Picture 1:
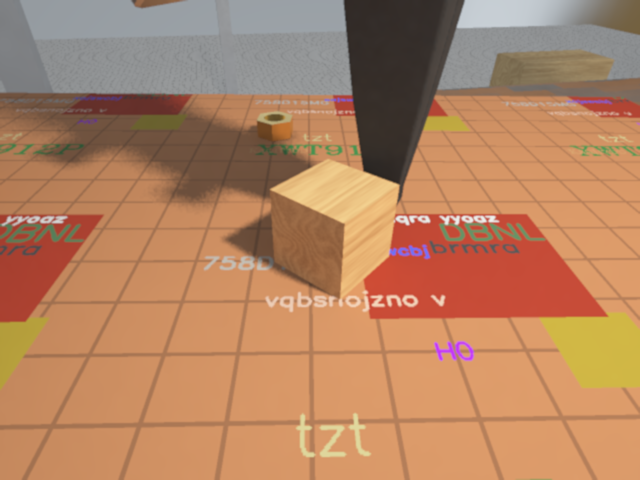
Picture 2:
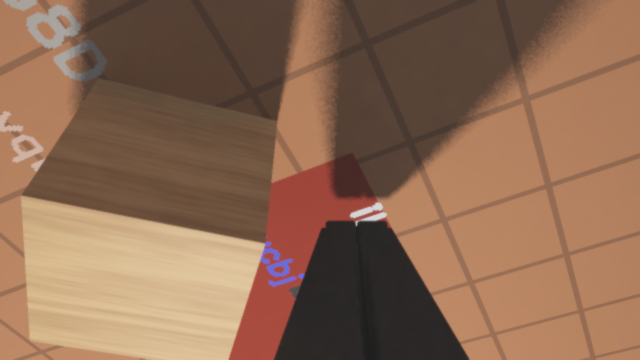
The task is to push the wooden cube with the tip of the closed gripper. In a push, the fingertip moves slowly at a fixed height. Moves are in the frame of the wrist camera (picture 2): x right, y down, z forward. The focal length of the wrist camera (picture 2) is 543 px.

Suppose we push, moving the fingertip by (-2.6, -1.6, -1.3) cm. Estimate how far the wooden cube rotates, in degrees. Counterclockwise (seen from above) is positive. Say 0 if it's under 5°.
23

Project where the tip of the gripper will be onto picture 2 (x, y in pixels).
(239, 175)

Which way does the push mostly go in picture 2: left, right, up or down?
left
